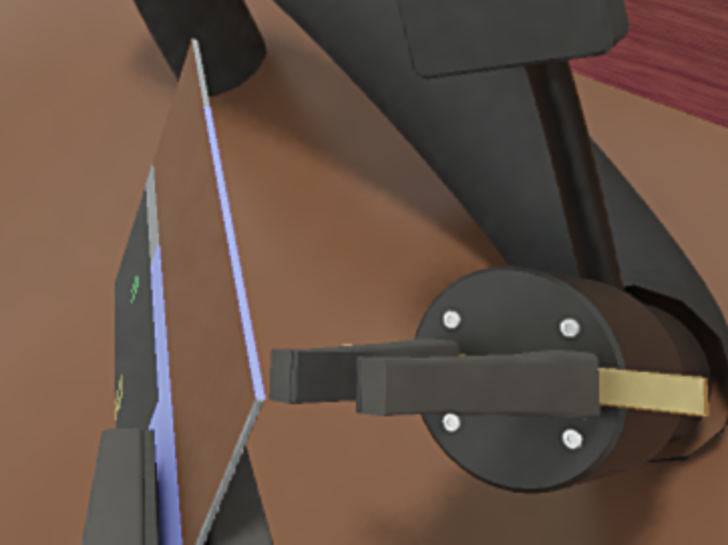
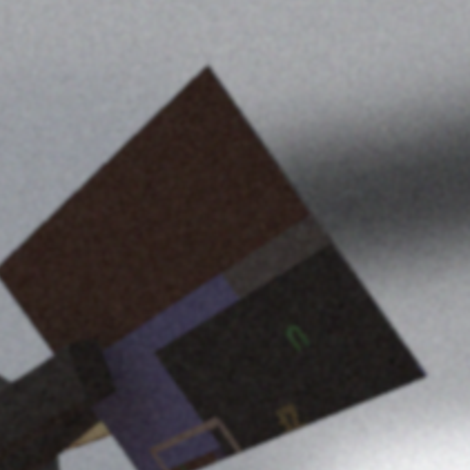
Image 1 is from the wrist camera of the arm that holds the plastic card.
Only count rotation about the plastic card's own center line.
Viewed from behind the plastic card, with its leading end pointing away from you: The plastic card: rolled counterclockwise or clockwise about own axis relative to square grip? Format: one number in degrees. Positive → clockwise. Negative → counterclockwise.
18

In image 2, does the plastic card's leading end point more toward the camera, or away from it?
toward

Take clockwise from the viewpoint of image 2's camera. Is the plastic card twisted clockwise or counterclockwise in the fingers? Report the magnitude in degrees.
counterclockwise, 18 degrees
